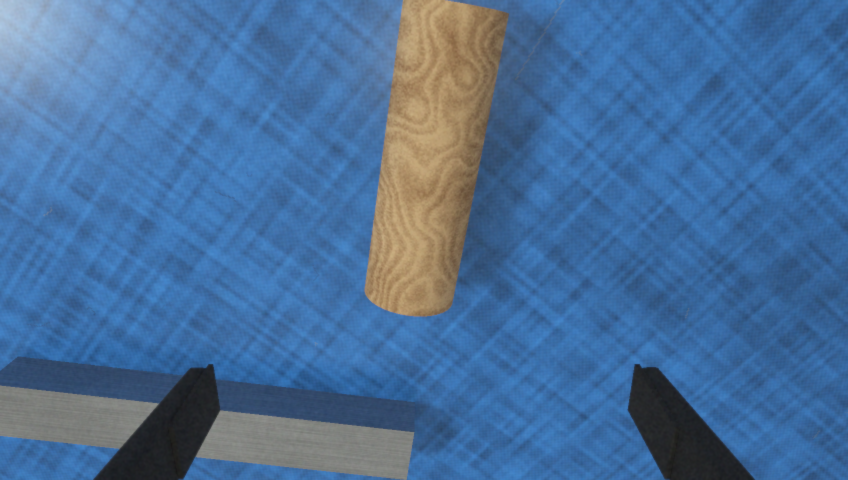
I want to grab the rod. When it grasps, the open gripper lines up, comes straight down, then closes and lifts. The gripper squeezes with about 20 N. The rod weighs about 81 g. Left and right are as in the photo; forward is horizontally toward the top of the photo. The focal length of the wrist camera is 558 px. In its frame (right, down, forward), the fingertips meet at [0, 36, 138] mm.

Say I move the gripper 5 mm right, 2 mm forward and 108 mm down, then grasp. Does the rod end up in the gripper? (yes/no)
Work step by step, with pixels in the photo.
Open fingertips: [315, 232] and [554, 231]
Their height above the table: 14 mm
Way in: clear.
The fingers overlap it by 25 mm from their tips.
Width at the pads: 39 mm
Once gripped, the pads press on it about 5° from head-on.
Weight: about 81 g
Center of mass: [430, 163], 31 mm horizontally from the middle of where it's gripped
The pads can hold that.
Answer: yes

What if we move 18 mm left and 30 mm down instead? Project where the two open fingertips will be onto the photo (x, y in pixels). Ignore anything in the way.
[192, 327] and [536, 327]

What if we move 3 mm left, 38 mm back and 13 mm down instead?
[238, 470] and [586, 470]

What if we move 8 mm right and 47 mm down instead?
[291, 300] and [604, 300]

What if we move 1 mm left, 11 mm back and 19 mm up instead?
[190, 478] and [648, 478]
